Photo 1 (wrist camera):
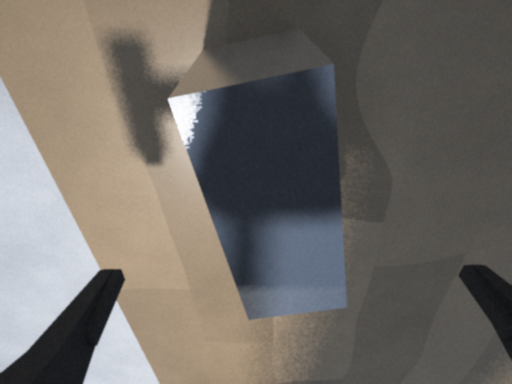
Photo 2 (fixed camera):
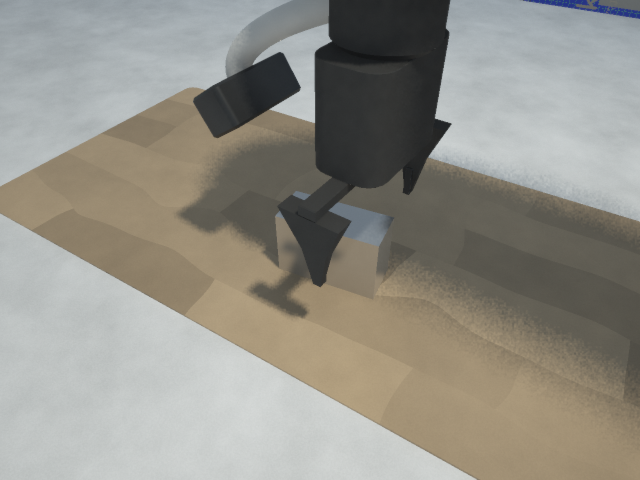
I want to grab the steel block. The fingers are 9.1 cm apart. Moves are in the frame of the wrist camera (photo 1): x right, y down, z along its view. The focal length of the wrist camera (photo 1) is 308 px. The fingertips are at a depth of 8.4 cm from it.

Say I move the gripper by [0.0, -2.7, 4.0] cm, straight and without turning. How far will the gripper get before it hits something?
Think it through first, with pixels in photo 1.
Path of the gripper's tip: [292, 271] to [279, 177]
Height above the table: 3.8 cm to -1.0 cm
After 3.8 cm, a finger hits the table at [158, 197].
Answer: About 3.8 cm

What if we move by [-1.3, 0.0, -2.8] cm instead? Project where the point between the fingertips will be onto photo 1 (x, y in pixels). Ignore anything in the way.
[235, 311]
